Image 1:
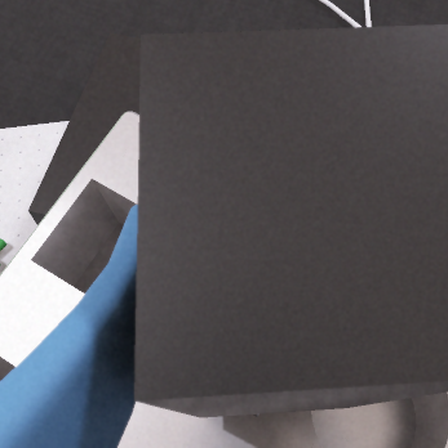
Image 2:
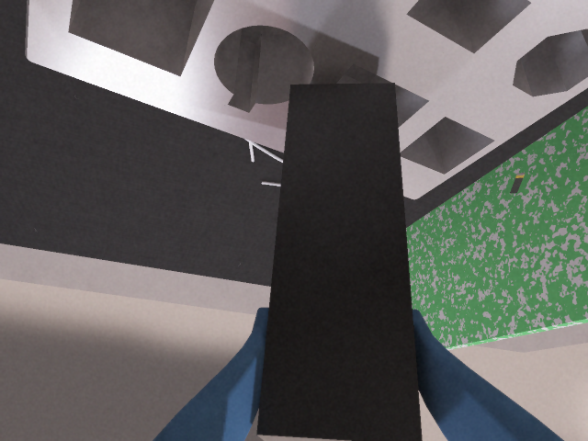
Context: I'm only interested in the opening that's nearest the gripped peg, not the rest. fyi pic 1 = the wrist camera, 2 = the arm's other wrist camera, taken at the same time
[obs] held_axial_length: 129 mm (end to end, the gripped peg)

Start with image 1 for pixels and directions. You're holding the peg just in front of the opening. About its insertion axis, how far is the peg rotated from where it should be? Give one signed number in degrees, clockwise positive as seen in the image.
-34°
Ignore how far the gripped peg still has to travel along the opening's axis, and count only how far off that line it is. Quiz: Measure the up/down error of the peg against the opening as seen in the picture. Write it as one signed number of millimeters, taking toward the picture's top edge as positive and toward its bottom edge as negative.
-7 mm
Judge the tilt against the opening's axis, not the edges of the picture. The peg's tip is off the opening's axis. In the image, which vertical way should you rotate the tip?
Down
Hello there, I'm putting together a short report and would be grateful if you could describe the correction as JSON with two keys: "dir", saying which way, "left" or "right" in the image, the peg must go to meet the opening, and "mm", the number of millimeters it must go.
{"dir": "left", "mm": 11}
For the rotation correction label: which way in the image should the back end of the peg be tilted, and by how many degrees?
Left, 2°
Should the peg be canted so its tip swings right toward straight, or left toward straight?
Right
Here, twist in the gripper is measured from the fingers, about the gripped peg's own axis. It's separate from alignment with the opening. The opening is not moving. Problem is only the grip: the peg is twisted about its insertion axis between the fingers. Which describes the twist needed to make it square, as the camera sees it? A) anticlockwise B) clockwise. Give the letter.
B
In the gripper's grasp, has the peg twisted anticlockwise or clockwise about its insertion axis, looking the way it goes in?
Anticlockwise
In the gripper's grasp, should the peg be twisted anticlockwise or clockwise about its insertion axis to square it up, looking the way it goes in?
Clockwise
